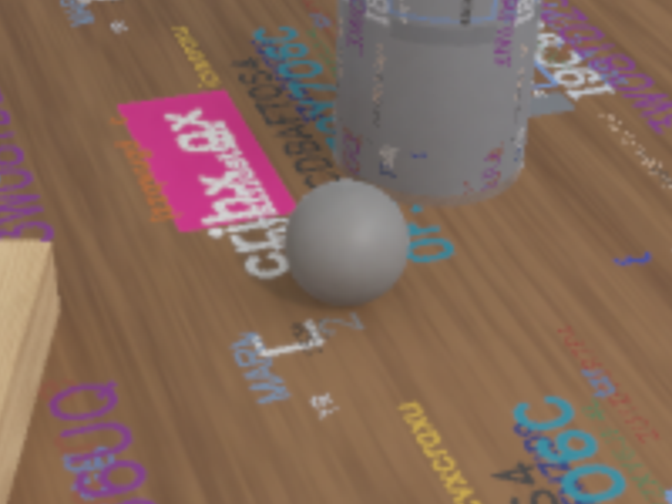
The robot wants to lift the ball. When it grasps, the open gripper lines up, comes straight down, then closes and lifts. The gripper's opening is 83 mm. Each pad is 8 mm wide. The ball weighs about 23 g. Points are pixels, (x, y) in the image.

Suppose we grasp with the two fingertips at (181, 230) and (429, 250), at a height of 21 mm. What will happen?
It's held firmly, and lifts cleanly.
